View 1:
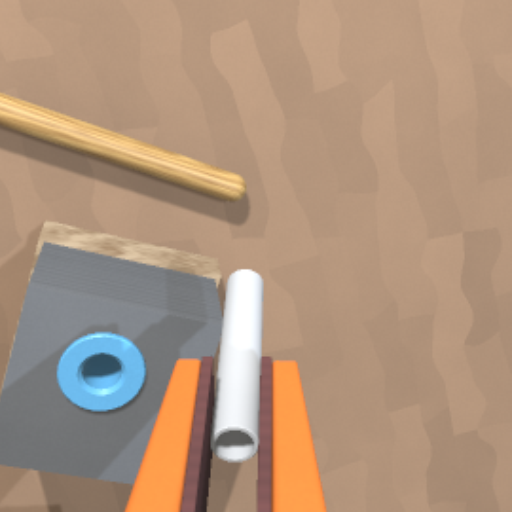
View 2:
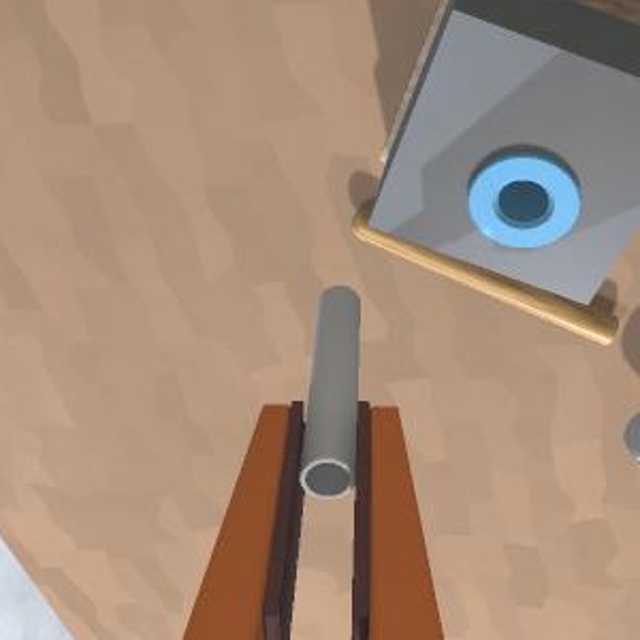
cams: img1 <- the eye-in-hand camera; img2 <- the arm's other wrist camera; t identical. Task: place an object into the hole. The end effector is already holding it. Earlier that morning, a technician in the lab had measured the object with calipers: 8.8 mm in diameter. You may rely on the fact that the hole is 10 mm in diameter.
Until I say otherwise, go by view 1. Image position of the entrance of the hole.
(101, 374)
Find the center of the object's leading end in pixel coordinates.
(245, 284)
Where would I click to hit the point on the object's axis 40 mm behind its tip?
(237, 404)
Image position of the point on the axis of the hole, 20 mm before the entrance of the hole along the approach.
(96, 423)
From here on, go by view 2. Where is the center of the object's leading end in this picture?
(339, 303)
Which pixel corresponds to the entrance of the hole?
(523, 204)
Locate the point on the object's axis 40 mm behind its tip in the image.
(330, 435)
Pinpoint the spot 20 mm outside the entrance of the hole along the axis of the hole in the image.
(522, 267)
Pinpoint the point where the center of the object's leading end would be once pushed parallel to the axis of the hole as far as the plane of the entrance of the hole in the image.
(345, 283)
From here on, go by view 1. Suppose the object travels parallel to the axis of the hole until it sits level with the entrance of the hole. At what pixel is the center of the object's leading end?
(241, 273)
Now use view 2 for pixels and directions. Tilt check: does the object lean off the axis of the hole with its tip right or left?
Left
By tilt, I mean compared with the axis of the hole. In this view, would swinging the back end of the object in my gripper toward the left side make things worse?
No
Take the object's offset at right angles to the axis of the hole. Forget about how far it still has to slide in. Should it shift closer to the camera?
Yes
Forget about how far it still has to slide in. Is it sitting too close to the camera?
No
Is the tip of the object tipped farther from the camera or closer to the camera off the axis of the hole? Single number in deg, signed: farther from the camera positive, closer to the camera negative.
9
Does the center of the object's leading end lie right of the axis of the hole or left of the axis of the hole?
Left
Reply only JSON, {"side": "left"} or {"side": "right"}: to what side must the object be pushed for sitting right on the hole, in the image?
{"side": "right"}
